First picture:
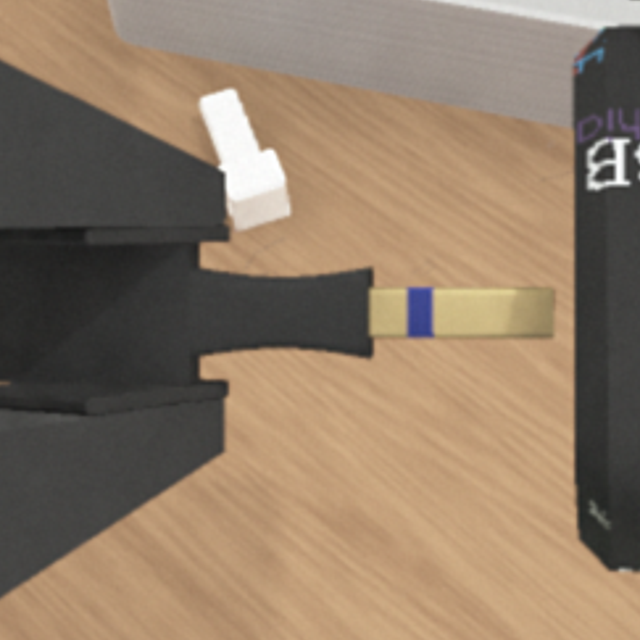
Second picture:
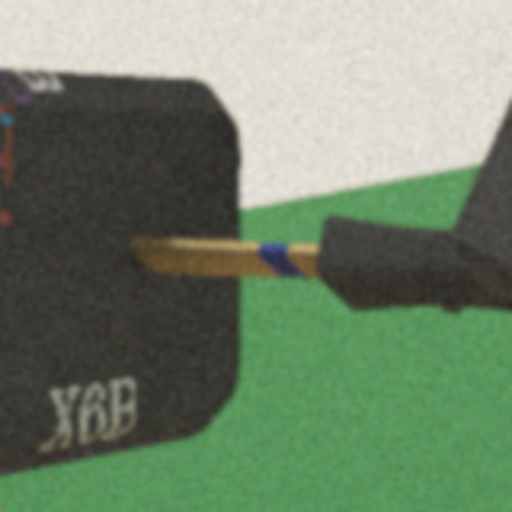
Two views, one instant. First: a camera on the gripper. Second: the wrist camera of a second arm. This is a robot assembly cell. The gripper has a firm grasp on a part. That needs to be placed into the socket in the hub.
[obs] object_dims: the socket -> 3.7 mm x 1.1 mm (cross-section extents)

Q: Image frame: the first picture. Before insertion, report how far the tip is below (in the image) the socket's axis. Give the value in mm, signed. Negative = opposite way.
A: -2
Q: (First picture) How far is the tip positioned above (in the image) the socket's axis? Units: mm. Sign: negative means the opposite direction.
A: +2
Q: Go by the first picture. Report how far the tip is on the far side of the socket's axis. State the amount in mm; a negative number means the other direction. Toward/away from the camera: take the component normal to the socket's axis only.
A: +1
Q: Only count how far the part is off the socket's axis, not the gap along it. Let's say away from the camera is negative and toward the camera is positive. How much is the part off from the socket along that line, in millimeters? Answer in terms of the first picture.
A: -1 mm
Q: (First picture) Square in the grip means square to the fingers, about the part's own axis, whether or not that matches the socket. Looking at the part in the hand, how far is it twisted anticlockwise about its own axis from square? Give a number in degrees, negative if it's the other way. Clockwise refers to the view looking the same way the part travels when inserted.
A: 0.0
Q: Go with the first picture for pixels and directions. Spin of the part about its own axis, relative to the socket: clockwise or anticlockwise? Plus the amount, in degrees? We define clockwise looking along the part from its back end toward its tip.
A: 25.1 degrees clockwise
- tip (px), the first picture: (553, 313)
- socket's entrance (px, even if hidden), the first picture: (575, 346)
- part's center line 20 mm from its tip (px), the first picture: (269, 312)
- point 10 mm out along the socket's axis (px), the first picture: (430, 345)
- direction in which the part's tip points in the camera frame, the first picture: [0.99, -0.01, -0.16]
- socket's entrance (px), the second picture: (145, 256)
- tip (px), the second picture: (145, 255)
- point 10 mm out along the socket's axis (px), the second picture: (295, 263)
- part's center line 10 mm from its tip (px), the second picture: (299, 262)
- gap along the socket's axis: 2 mm
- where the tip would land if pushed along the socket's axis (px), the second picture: (123, 254)
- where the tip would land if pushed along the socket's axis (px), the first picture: (575, 313)
